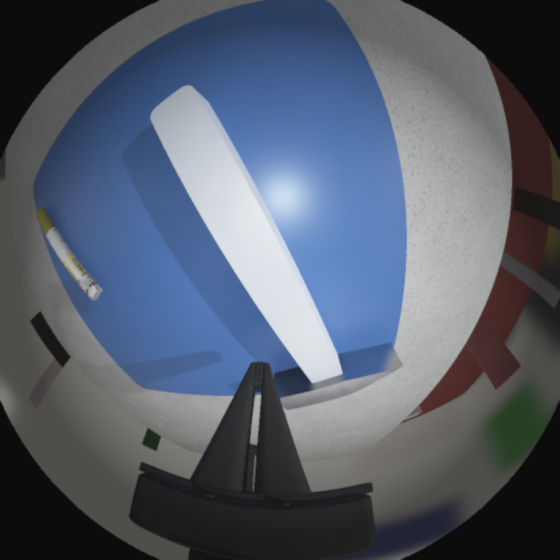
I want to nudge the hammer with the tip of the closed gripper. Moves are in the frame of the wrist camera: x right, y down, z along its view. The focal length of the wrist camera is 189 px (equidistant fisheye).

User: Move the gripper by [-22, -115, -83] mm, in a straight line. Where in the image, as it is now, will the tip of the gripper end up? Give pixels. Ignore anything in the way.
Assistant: [175, 129]

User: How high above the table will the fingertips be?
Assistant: 44 mm

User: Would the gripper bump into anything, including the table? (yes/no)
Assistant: no

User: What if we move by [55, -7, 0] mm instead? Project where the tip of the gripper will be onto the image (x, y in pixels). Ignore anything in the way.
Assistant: [336, 356]

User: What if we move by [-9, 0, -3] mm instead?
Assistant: [248, 367]
